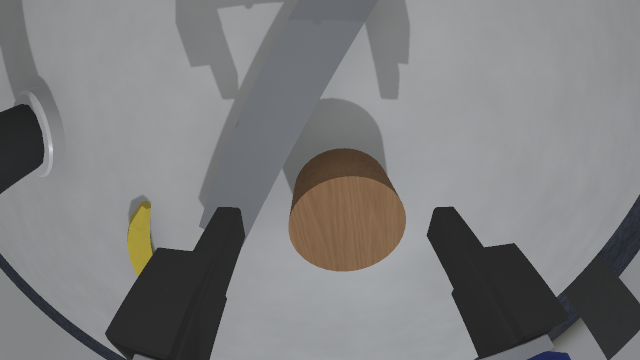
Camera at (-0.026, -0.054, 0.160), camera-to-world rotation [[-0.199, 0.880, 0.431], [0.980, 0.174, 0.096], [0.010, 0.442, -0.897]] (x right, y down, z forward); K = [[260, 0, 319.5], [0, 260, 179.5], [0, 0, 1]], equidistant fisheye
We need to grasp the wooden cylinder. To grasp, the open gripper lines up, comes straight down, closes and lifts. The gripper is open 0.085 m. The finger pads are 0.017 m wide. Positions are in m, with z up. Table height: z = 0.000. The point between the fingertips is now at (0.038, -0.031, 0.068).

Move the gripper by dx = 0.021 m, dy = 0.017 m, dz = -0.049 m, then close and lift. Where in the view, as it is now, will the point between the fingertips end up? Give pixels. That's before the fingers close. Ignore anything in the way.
(351, 208)

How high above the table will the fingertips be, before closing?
0.019 m

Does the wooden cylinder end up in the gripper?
Yes.
